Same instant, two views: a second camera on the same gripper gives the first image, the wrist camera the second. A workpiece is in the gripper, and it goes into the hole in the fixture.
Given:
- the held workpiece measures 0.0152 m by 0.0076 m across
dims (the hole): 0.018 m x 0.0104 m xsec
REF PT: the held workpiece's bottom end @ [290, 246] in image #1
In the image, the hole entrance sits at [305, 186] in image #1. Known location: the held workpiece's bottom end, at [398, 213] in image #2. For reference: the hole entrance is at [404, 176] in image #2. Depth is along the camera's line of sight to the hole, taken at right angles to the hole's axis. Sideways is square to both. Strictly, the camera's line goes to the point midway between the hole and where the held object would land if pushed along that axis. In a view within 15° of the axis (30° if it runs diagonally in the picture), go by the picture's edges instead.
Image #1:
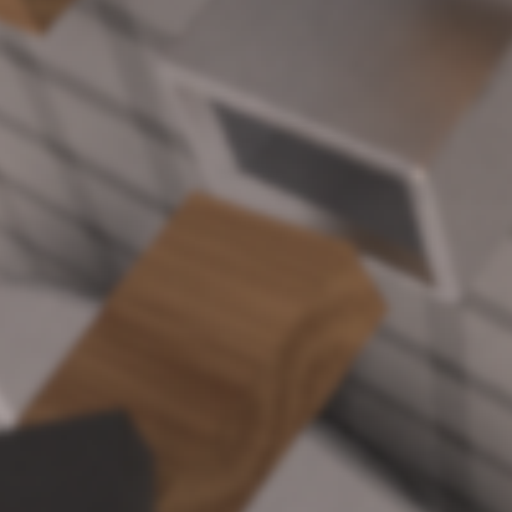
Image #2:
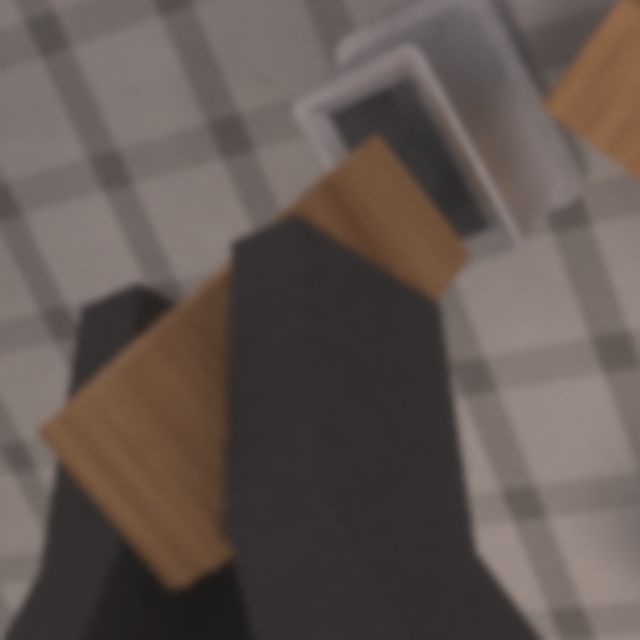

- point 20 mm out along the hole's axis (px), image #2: [326, 259]

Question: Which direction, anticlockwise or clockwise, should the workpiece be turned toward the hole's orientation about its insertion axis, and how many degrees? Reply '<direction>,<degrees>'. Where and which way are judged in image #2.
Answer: clockwise,10.8

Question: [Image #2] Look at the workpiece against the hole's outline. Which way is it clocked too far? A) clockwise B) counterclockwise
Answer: B
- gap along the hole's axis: 5 mm
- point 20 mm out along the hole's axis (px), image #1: [139, 397]
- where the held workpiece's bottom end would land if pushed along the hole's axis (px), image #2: [415, 195]

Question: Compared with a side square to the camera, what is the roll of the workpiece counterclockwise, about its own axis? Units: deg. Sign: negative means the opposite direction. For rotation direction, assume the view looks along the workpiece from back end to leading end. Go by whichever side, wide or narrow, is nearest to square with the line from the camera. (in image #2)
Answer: -10.1
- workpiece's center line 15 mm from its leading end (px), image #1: [167, 413]

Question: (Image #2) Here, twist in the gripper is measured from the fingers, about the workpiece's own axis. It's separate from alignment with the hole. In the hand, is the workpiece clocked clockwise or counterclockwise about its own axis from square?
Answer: counterclockwise

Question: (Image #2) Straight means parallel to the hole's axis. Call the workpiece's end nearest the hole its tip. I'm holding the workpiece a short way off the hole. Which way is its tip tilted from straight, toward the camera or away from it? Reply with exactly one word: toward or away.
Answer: toward
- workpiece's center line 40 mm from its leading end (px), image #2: [194, 429]
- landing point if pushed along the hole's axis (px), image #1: [329, 196]

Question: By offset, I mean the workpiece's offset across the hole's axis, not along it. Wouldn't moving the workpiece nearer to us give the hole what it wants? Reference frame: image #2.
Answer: Yes

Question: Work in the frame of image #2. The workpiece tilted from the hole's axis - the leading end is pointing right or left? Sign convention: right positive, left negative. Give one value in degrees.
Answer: 0.8
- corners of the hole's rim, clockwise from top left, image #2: [320, 119], [402, 80], [487, 234], [405, 267]
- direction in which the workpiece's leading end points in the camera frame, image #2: [0.36, -0.41, 0.84]
